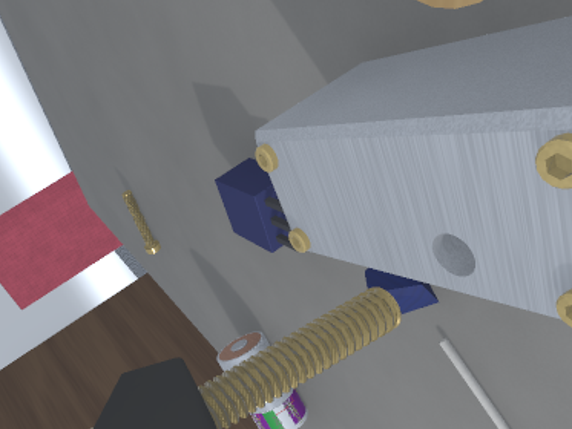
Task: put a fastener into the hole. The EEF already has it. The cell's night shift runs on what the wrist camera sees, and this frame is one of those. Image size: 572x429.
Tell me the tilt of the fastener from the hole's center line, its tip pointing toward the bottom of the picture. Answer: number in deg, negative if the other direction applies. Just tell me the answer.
5.3
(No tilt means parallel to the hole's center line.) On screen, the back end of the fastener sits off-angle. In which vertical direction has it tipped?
Up
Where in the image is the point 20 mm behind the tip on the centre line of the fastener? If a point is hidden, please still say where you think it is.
(286, 364)
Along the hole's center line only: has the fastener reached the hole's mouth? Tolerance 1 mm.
no
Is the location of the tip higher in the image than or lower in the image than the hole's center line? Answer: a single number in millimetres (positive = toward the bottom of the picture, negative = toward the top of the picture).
0.1
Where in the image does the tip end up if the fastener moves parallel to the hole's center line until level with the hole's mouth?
(454, 255)
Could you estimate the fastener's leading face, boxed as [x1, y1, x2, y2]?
[367, 286, 402, 327]
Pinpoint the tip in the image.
(384, 307)
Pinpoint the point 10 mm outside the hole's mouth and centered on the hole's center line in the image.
(409, 287)
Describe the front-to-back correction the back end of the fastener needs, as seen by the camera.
Leaning away from the camera
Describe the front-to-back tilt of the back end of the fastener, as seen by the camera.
Leaning toward the camera
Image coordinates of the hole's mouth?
(453, 255)
